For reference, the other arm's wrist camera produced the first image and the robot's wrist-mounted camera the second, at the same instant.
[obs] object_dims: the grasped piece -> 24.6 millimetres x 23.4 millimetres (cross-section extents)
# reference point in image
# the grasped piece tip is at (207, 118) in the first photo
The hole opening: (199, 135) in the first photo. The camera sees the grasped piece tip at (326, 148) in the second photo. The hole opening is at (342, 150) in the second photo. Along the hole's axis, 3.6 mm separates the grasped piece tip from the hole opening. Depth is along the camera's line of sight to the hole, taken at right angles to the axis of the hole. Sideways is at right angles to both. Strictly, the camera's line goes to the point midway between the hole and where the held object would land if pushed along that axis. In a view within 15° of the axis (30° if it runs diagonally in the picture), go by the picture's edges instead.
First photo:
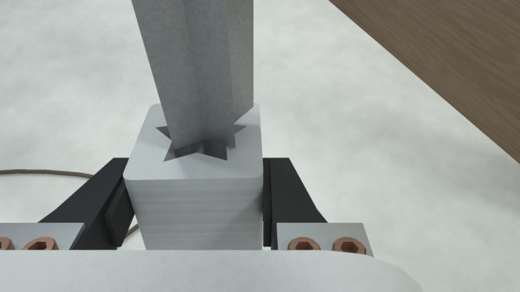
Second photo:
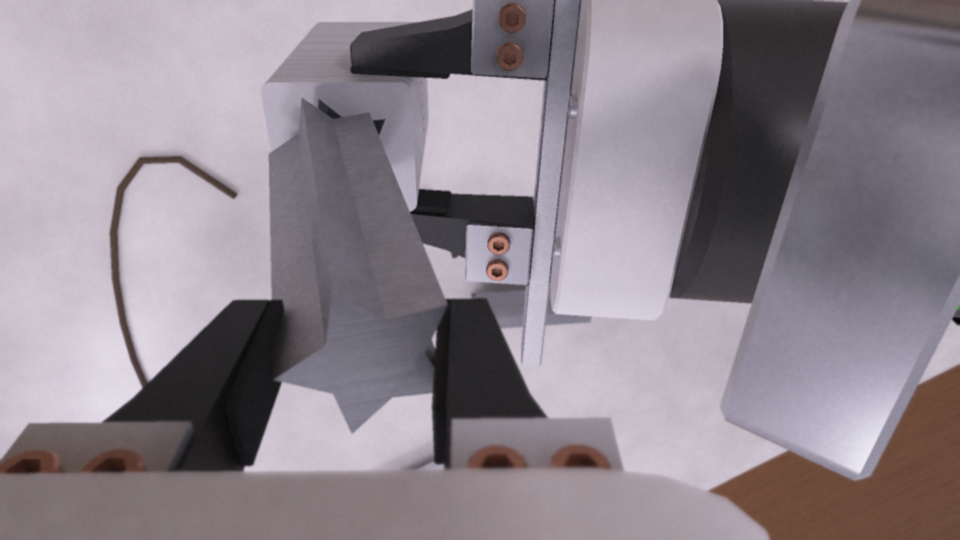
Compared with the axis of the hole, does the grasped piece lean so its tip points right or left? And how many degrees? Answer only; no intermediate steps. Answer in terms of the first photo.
2° right
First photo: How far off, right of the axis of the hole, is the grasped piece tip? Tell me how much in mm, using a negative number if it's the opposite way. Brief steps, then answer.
Tip at (207, 118), hole at (199, 135)
Gap along the axis ≈ 3.6 mm
Pushed straight in, it lands at (208, 129)
Its miss has a component of 9.5 px right
Scale that way ≈ 3.77 px/mm
Offset = 9.5 / 3.77 = 2.5 mm
Final answer: 2.5
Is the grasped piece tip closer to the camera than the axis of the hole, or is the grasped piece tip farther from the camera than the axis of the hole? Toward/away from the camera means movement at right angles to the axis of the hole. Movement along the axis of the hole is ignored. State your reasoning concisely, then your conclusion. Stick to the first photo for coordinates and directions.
The first photo: tip at (207, 118), hole at (199, 135)
The second photo: tip at (326, 148), hole at (342, 150)
Let g be the gap along the axis, d the offset away from the first photo's camera, and s the offset to the right in the first photo
s ≈ 2.5 mm
In the first photo it looks 4.4 mm out along the axis: 0.82 g + 0.58 d - 0.01 s = 4.4
In the second photo it looks -3.5 mm across the axis (right is positive): -0.82 d - 0.57 s = -3.5
Solving: g = 3.6 mm, d = 2.5 mm
Final answer: Farther
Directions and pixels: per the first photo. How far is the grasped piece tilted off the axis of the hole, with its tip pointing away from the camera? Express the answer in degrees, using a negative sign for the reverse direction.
14
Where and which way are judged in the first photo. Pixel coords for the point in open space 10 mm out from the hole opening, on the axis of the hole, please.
(195, 102)
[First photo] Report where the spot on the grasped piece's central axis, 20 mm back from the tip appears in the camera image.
(198, 57)
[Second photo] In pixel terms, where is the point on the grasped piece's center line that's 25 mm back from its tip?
(336, 193)
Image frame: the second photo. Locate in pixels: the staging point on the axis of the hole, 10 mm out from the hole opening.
(335, 167)
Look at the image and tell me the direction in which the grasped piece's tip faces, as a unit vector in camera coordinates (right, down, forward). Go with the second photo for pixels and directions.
[-0.27, -0.51, 0.82]
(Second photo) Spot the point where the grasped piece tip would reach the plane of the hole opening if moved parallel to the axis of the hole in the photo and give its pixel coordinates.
(329, 142)
